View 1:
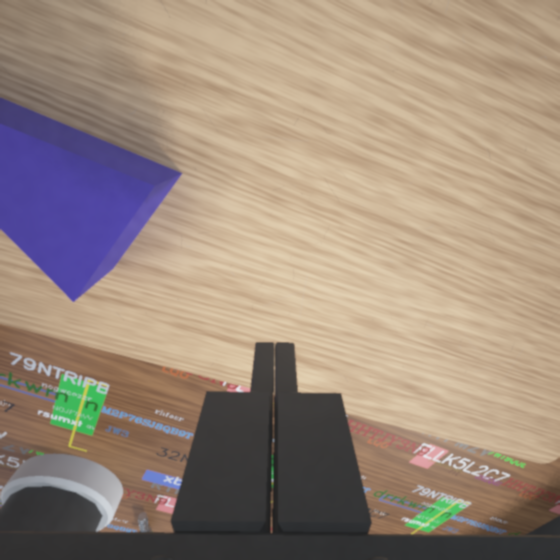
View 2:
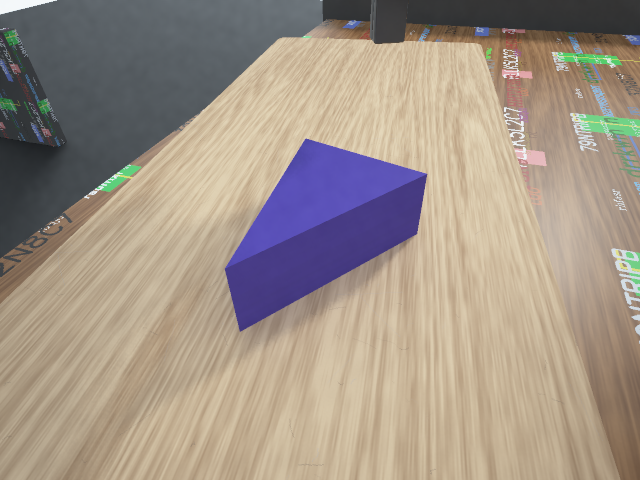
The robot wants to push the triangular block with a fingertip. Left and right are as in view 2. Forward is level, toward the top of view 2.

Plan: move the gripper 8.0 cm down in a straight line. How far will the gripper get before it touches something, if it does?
About 7.1 cm
